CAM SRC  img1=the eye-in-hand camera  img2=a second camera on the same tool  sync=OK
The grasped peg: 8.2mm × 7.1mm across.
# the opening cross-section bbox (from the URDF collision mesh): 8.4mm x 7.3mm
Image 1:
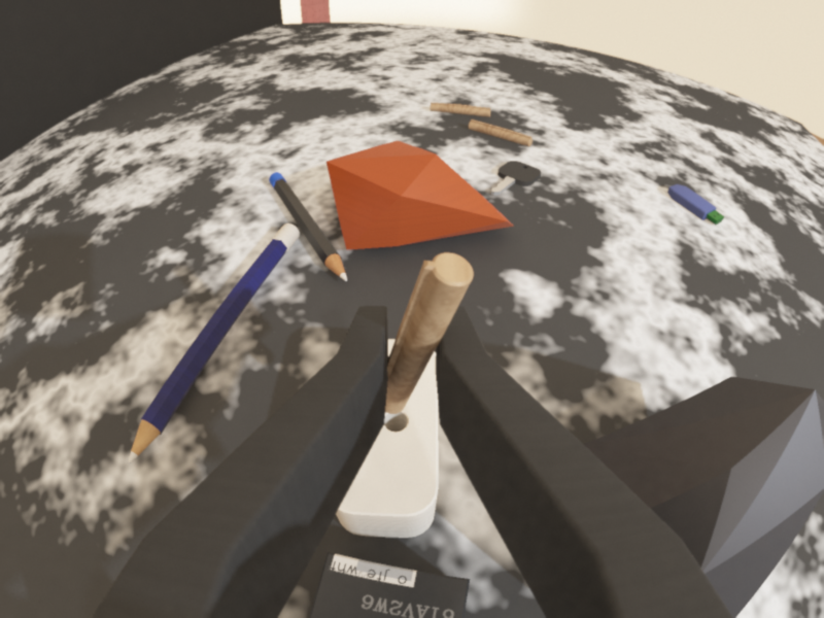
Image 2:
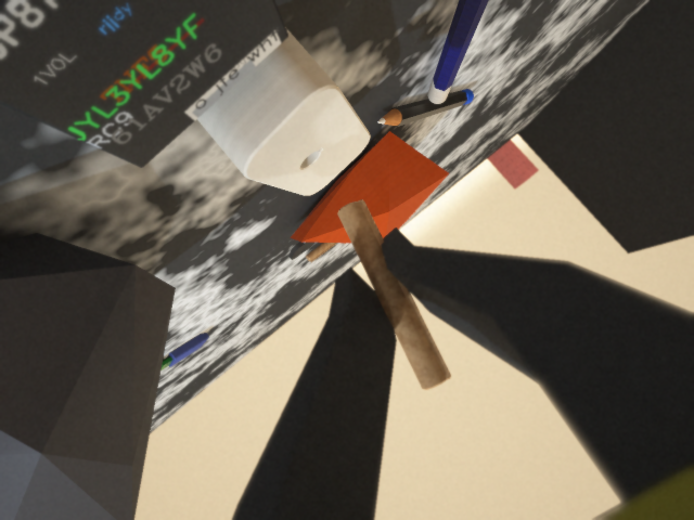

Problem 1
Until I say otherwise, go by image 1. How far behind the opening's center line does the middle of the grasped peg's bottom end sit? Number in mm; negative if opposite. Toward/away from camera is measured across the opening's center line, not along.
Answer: -5.3
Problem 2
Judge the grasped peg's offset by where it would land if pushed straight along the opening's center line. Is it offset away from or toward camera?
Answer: Toward
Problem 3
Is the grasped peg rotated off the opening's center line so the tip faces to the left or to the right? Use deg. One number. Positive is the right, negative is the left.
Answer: -12
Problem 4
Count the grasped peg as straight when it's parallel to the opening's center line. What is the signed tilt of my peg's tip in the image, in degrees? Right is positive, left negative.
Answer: -12°
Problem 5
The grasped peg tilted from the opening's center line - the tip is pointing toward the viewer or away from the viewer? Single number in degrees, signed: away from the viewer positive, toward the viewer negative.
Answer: 9
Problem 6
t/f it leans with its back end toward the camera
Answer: true
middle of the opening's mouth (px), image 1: (395, 420)
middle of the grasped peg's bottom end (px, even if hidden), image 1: (391, 402)
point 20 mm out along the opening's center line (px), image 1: (393, 383)
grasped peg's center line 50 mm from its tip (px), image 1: (448, 278)
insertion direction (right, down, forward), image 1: [0.00, 0.70, 0.72]
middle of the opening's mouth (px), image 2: (310, 160)
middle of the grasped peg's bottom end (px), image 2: (348, 207)
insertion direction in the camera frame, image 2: [-0.64, -0.76, 0.09]
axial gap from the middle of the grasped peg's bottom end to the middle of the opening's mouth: 19.2 mm
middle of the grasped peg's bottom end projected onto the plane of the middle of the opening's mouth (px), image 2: (305, 156)
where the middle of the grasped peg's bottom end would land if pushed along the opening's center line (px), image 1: (394, 436)
